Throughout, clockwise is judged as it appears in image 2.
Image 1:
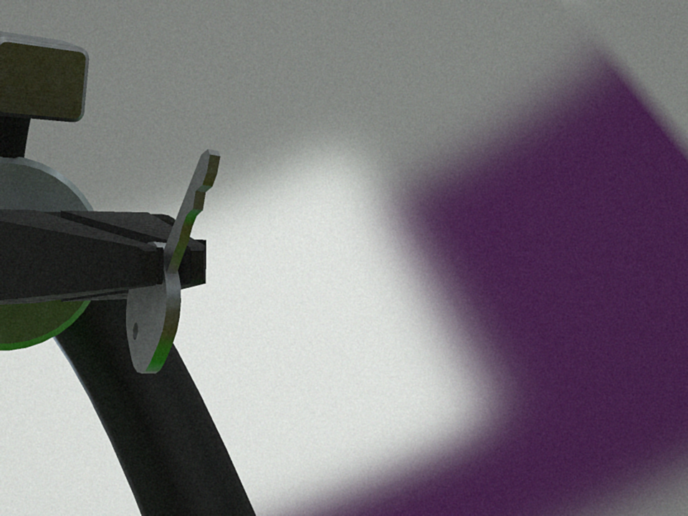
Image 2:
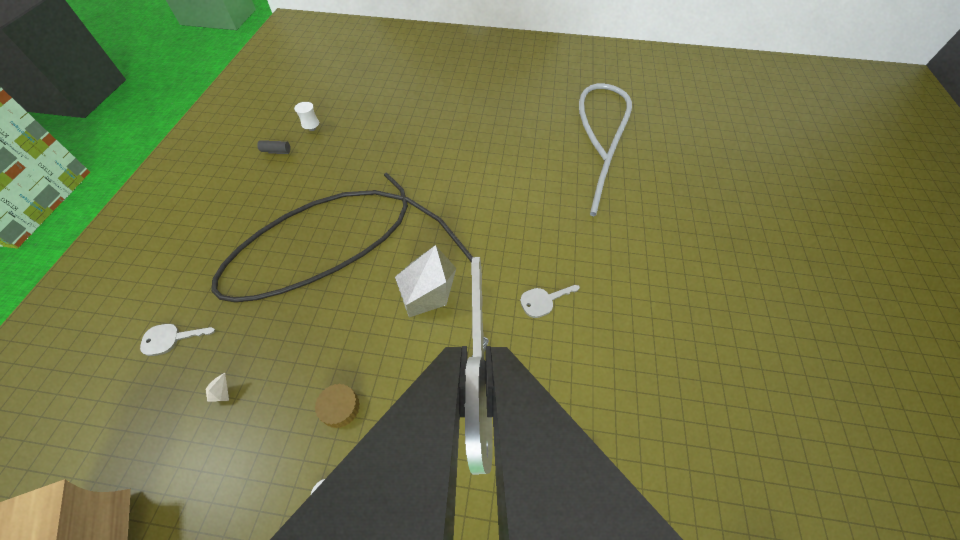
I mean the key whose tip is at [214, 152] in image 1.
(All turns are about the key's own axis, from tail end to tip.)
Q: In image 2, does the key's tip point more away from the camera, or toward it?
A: away
